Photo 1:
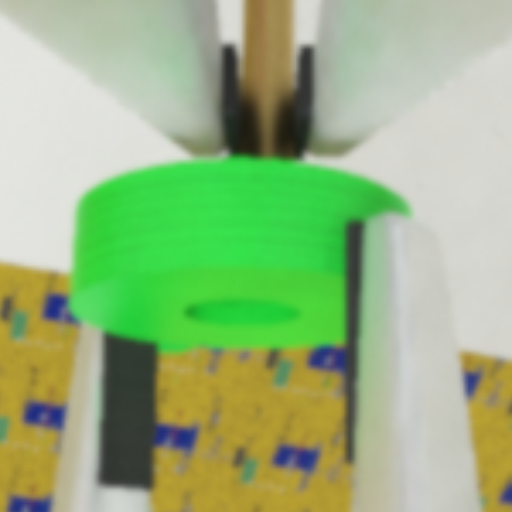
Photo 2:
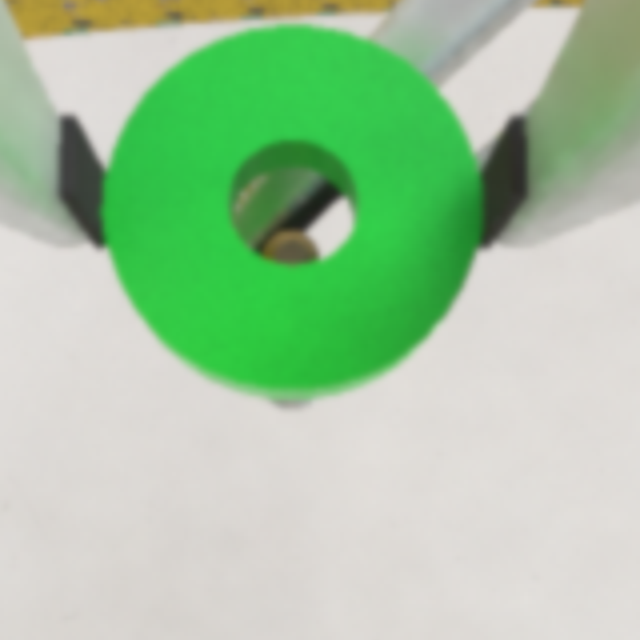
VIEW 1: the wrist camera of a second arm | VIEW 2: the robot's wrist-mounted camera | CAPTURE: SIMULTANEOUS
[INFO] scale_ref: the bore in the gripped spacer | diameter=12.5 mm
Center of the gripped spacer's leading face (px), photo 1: (243, 217)
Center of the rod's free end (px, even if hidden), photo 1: (265, 221)
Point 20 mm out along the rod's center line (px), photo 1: (262, 400)
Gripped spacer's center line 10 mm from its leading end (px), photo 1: (242, 306)
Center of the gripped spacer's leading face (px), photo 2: (292, 225)
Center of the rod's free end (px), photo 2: (291, 257)
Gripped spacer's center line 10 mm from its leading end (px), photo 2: (292, 203)
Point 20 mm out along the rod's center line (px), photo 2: (291, 215)
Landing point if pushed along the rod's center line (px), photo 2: (292, 225)
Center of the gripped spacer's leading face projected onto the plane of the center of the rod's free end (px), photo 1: (243, 215)

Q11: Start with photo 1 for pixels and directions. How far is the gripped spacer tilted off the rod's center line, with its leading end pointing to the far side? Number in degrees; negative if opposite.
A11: 0

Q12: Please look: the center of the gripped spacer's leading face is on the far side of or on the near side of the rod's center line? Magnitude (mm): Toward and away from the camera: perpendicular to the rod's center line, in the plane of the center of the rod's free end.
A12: Near side, 2.3 mm

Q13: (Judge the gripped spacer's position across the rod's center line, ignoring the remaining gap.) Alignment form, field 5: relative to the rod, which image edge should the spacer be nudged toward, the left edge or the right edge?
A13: Right edge

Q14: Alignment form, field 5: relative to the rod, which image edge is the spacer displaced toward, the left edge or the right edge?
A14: Left edge
